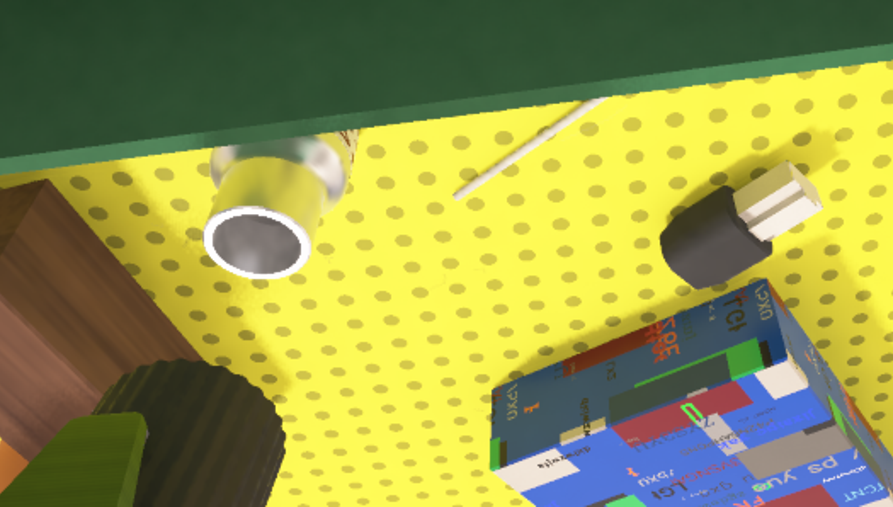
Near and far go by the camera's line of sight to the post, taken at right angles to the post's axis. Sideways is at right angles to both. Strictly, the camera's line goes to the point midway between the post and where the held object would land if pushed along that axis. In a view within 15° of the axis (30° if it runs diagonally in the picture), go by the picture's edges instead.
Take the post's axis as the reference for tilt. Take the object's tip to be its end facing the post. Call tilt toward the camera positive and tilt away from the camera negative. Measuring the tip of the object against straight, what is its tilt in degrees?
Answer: -14°

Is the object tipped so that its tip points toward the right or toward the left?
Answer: Its tip points toward the right.

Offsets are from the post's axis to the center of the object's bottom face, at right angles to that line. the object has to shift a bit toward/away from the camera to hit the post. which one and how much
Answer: away, 5.8 mm

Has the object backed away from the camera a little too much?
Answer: No
